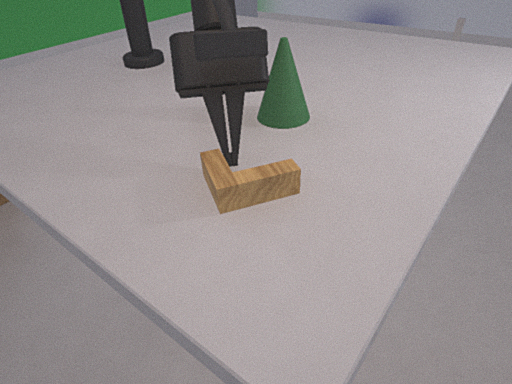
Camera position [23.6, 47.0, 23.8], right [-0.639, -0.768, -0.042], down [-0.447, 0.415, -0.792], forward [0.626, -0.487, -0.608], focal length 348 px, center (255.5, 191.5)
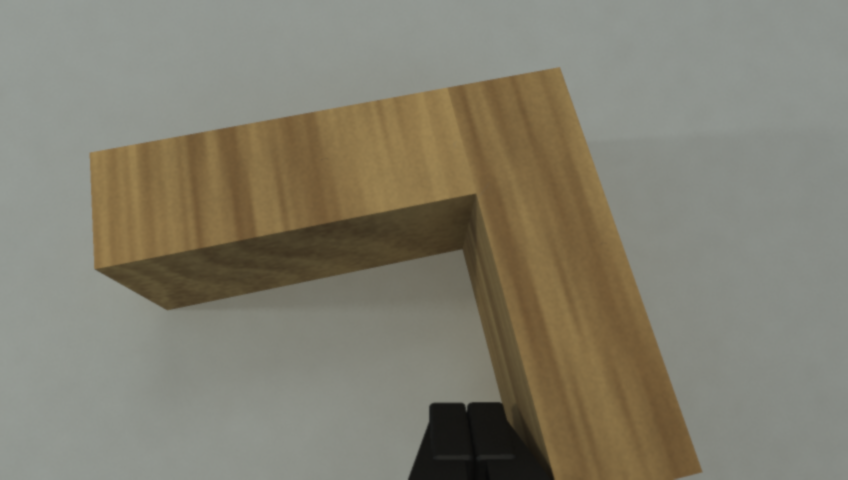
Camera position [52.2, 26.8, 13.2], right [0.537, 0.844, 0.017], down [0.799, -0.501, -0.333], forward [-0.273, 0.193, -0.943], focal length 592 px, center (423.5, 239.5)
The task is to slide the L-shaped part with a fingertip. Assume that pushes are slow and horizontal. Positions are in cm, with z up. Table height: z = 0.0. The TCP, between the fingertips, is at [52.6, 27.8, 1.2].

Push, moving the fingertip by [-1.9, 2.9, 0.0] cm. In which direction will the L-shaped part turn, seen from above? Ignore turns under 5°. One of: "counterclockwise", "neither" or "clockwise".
counterclockwise

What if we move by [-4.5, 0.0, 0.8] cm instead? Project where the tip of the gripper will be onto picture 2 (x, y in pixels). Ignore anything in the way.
[343, 238]

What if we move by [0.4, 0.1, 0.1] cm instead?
[479, 455]

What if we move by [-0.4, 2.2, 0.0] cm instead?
[545, 360]
